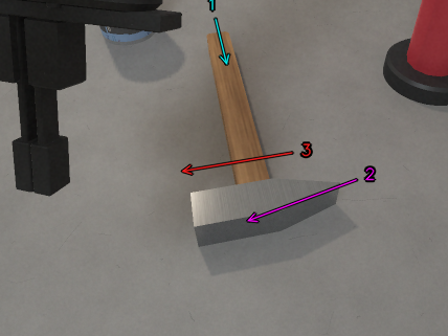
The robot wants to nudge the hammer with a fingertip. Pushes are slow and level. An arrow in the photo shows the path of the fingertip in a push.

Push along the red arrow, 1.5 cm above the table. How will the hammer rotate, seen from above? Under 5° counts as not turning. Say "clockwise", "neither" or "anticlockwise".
anticlockwise
